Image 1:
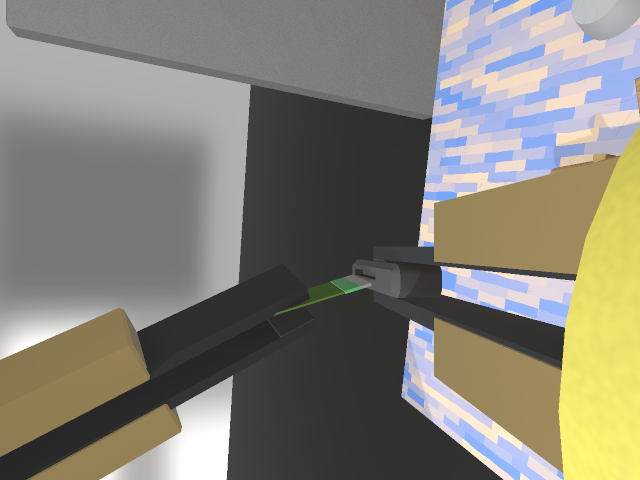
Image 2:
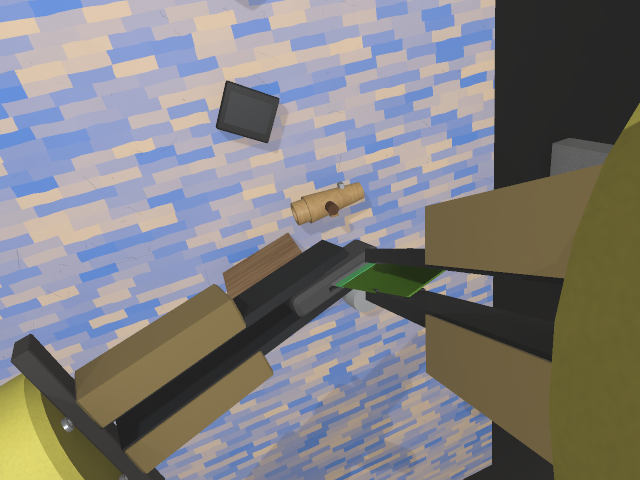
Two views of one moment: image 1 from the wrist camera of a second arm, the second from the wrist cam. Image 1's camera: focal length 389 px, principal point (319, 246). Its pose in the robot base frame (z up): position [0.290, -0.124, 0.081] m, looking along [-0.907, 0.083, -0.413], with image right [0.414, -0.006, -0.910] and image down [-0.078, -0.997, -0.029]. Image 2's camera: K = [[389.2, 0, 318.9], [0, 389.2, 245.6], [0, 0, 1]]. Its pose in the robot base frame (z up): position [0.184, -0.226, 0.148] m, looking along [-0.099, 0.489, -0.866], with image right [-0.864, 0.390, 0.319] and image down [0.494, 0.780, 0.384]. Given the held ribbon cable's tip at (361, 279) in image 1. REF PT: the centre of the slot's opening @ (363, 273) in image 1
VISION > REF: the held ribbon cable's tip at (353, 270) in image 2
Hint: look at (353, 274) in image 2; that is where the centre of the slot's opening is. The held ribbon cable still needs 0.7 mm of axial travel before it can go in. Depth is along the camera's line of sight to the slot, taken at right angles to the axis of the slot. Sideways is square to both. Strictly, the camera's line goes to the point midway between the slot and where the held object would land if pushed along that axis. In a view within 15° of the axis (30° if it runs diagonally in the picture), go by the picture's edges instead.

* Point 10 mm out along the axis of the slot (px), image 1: (338, 273)
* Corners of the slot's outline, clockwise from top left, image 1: (354, 268), (375, 272), (375, 279), (354, 274)
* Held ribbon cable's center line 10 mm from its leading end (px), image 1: (337, 287)
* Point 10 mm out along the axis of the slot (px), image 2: (366, 281)
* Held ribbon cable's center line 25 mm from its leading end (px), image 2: (385, 273)
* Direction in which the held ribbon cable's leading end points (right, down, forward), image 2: [-0.42, 0.00, 0.91]
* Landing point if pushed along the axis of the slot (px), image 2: (352, 269)
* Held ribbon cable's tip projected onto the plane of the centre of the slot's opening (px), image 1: (363, 279)
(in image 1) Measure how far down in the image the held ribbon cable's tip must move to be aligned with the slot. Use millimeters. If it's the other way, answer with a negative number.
-2.3
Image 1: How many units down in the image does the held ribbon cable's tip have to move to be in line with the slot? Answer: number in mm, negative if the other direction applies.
-2.3
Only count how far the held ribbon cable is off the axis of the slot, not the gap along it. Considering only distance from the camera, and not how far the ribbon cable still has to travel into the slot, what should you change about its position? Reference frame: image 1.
Move it closer to the camera
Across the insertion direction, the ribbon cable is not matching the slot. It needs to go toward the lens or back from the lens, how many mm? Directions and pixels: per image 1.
Toward the lens, 0.9 mm.
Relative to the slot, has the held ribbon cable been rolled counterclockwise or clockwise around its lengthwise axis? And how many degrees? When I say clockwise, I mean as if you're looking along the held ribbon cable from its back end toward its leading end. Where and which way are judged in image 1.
2° clockwise
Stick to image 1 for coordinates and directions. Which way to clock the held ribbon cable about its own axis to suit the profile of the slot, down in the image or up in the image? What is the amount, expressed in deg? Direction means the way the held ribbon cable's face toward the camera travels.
2° up
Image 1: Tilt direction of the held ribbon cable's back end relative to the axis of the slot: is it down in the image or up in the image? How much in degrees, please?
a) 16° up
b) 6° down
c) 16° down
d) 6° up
c
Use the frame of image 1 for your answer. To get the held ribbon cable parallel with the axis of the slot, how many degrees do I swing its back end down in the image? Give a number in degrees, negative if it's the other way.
-16
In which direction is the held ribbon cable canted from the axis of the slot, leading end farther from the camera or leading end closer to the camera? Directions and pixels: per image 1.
Closer
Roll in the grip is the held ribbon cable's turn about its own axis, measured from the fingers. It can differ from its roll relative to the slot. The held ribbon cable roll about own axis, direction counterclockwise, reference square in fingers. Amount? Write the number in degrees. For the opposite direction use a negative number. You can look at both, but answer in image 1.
28
